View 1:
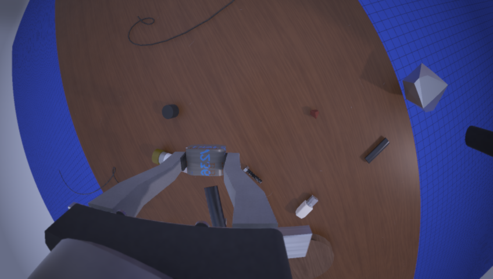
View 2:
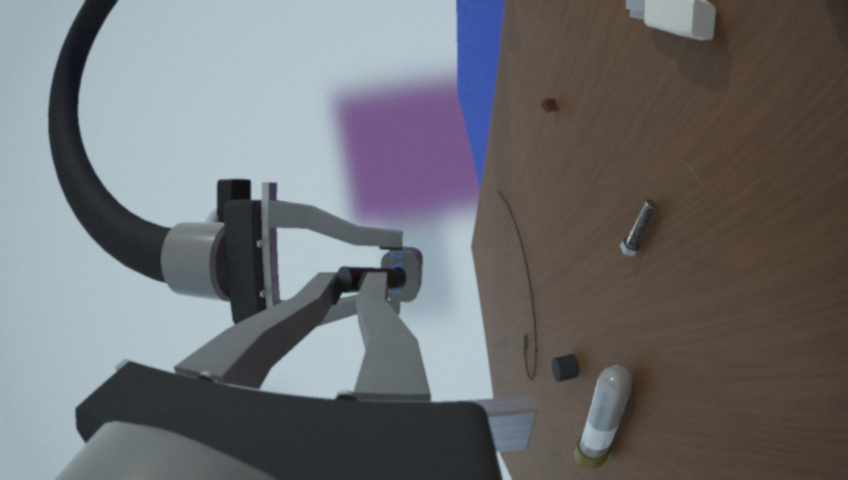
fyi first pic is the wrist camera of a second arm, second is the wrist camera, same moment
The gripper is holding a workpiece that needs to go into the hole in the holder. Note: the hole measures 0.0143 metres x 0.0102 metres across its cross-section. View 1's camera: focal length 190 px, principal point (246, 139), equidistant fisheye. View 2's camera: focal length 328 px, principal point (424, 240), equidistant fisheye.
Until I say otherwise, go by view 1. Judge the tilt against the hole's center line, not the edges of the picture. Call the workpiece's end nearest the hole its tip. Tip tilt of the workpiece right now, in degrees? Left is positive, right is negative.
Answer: +8.4°
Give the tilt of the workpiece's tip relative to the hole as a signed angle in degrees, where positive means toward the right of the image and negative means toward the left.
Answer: -8.4°
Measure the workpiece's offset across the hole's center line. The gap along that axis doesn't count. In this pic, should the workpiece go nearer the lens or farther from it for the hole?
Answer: Farther
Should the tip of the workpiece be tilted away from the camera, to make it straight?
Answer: No
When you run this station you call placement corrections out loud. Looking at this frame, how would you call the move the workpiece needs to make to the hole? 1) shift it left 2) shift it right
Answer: 1
